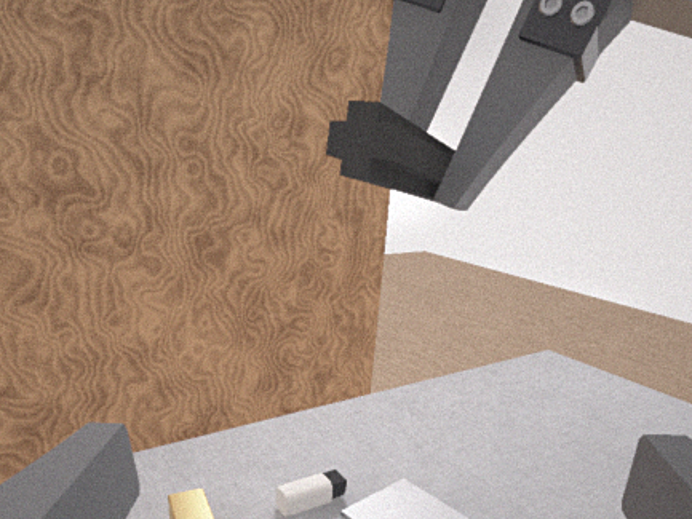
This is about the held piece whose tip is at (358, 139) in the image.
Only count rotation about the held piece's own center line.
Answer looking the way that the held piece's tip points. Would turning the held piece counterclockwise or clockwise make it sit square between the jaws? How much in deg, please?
counterclockwise, 17°
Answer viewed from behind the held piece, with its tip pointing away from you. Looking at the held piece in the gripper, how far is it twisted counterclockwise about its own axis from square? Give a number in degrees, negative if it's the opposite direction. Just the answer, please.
-17
